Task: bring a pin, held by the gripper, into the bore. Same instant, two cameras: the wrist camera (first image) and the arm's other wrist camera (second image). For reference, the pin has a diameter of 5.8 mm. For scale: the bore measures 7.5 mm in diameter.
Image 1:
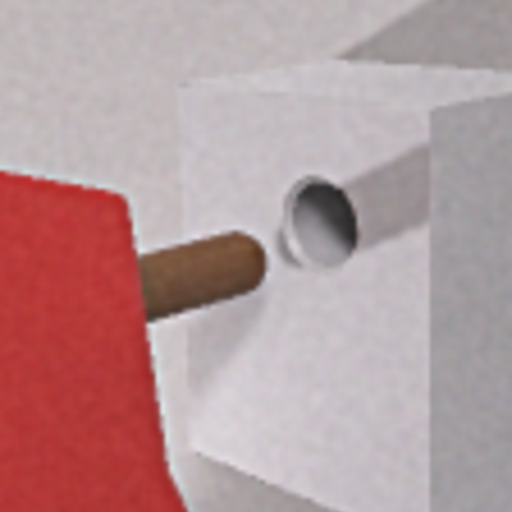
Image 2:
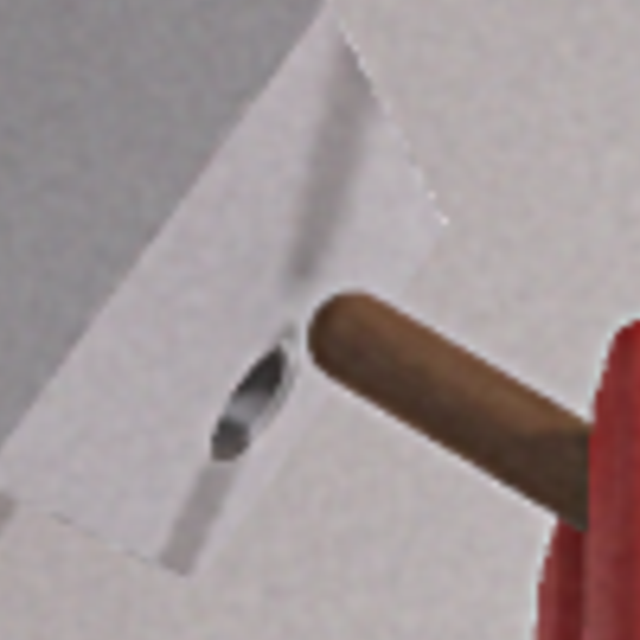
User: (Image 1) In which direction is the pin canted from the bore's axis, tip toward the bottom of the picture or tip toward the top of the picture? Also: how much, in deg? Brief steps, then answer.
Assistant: Tip at (258, 257)
10 mm back along its center line: (172, 281)
If it were straight, that would be at (174, 277)
The difference has a component of 2.8 px toward the bottom of the picture
At about 11.61 px/mm, that's 2.8 / 11.61 = 0.2 mm
Its tail end leans asin(0.2 / 10) = 1° that way, so its tip points toward the top of the picture
So: 1° up

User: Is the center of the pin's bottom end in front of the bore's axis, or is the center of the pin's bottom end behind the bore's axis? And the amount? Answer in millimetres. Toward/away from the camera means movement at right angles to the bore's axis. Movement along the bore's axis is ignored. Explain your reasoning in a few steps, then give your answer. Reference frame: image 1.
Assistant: Image 1: tip at (258, 257), bore at (319, 225)
Image 2: tip at (316, 315), bore at (256, 402)
Let g be the gap along the axis, d the offset away from image 1's camera, and s the offset downward in image 1
s ≈ 1.5 mm
In image 1 it looks 5.9 mm out along the axis: 0.71 g + 0.71 d - 0.01 s = 5.9
In image 2 it looks 0.0 mm out along the axis: 0.94 g - 0.09 d - 0.33 s = 0.0
Solving: g = 1.2 mm, d = 7.1 mm
So: 7.1 mm behind
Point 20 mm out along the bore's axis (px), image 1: (140, 267)
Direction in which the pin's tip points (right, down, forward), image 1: [0.85, -0.18, 0.49]
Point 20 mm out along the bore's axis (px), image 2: (518, 574)
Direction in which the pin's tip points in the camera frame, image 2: [-0.84, -0.49, 0.23]
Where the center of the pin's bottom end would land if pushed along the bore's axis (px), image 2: (300, 305)
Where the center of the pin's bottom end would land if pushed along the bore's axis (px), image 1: (268, 254)

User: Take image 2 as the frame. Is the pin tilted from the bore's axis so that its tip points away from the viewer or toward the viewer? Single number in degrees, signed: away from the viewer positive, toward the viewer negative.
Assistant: +2
